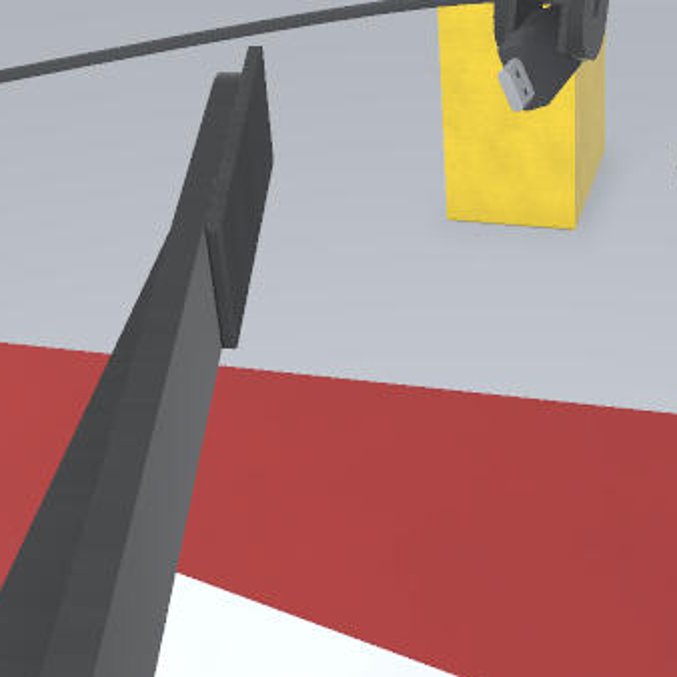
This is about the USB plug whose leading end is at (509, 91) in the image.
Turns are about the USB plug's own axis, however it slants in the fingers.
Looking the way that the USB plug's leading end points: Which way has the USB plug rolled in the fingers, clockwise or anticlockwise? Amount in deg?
Clockwise, 22.6°

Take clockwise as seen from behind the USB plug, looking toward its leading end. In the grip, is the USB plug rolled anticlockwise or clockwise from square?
Clockwise

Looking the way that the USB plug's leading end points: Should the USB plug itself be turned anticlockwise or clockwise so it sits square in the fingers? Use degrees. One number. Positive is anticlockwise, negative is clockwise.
22.6
